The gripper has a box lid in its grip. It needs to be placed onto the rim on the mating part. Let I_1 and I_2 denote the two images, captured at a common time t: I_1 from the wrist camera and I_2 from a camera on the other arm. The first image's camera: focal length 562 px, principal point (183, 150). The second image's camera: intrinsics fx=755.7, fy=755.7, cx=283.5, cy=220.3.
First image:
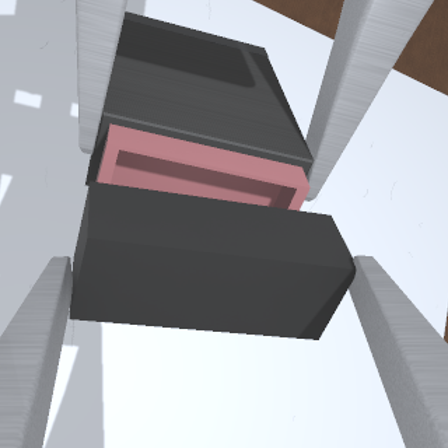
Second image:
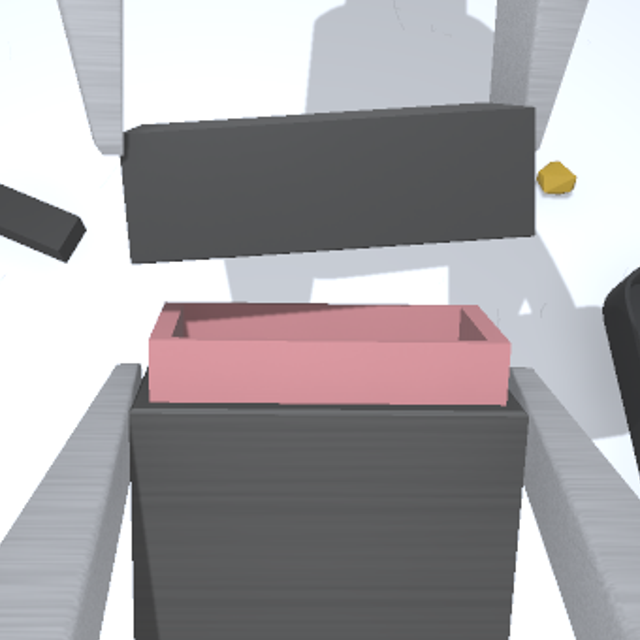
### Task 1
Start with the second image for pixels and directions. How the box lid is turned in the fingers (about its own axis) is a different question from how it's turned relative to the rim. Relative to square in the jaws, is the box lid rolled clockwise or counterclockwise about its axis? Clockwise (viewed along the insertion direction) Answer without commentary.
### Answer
clockwise
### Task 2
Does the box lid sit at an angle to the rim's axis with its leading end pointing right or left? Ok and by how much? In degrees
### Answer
5 degrees right
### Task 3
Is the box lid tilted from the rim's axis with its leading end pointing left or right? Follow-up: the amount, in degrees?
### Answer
5 degrees right
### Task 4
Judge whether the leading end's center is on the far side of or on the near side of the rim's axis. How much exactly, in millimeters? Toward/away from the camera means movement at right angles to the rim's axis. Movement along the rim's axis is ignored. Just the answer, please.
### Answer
2.5 mm to the far side
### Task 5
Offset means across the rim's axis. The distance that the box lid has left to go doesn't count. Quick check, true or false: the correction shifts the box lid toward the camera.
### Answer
True
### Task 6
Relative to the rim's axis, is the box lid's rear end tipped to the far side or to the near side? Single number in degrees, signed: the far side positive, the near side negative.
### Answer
0
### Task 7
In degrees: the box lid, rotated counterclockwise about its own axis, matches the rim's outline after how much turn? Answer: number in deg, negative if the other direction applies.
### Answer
-1
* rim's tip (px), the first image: (201, 195)
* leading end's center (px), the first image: (202, 235)
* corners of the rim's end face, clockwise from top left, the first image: (107, 143), (310, 187), (284, 240), (92, 202)
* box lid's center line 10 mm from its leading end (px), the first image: (208, 263)
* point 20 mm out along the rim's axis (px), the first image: (206, 242)
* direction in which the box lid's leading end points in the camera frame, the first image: [-0.11, -0.55, 0.83]
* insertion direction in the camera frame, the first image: [-0.04, -0.52, 0.85]
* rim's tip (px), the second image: (326, 321)
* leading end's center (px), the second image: (327, 234)
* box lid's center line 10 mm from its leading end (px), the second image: (324, 176)
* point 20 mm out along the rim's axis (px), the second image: (329, 206)
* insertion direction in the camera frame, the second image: [-0.02, 0.98, 0.20]
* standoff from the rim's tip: 14.6 mm
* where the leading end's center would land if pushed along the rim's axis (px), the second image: (324, 316)
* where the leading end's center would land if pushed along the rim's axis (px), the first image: (199, 202)
